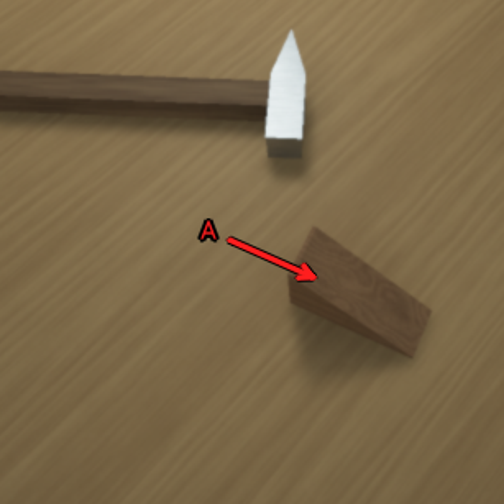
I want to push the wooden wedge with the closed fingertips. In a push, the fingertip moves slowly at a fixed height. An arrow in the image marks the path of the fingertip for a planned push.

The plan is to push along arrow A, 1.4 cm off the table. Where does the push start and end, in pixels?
From (229, 240) to (312, 277)

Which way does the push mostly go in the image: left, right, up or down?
right

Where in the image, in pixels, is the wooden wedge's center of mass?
(344, 290)

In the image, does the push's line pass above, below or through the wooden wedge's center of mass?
Through it

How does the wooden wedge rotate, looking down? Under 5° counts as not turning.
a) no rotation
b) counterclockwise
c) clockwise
a
